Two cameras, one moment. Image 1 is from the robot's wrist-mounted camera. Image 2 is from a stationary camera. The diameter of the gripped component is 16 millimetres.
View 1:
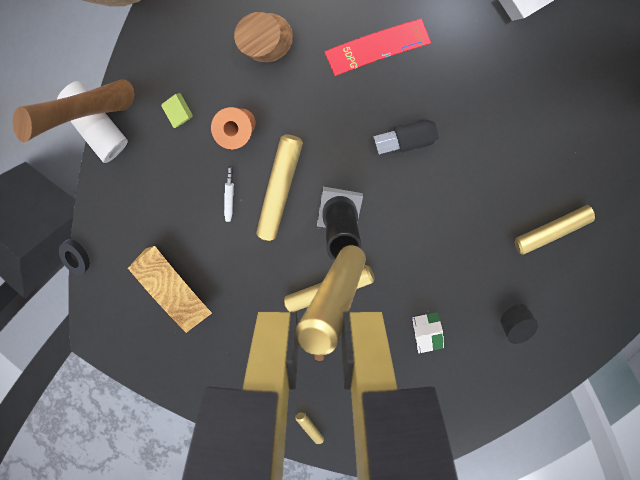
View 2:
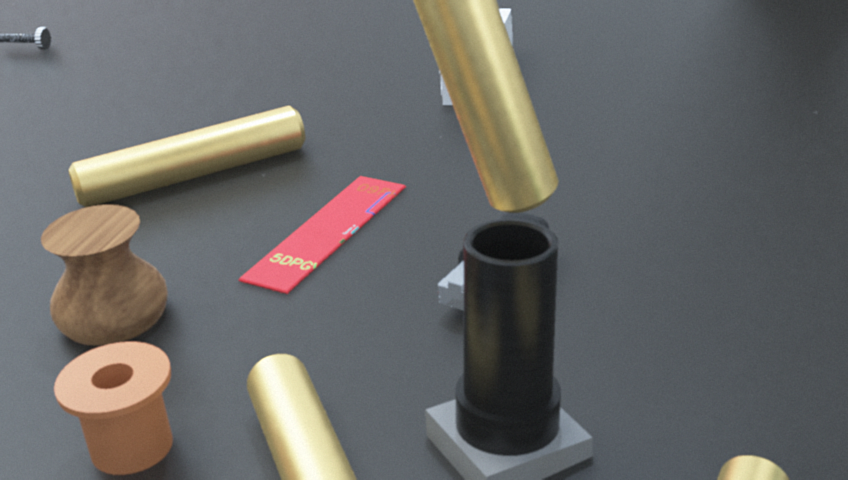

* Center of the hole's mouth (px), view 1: (344, 248)
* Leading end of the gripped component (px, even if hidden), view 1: (352, 257)
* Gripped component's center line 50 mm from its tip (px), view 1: (334, 298)
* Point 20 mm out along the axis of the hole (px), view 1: (346, 268)
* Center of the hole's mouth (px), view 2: (510, 240)
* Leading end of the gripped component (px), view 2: (526, 198)
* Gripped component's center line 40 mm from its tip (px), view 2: (468, 36)
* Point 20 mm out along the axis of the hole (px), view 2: (512, 159)
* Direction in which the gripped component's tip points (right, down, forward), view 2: [0.34, 0.83, 0.45]
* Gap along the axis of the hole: 9.2 mm
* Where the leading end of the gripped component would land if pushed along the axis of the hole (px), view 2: (525, 234)
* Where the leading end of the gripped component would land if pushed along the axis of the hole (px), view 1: (351, 248)
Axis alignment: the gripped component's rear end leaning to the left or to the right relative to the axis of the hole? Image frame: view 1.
Left
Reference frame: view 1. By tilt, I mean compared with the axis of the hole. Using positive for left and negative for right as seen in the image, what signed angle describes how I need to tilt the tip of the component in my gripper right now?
12.6°
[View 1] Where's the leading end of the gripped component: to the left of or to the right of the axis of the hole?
Right
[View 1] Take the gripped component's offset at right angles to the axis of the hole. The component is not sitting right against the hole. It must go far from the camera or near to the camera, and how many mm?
Near to the camera, by 0.8 mm.
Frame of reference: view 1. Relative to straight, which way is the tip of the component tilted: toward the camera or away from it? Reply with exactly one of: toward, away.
away
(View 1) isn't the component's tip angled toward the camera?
no
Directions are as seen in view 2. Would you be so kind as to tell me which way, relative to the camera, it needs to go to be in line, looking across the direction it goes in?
Toward the camera
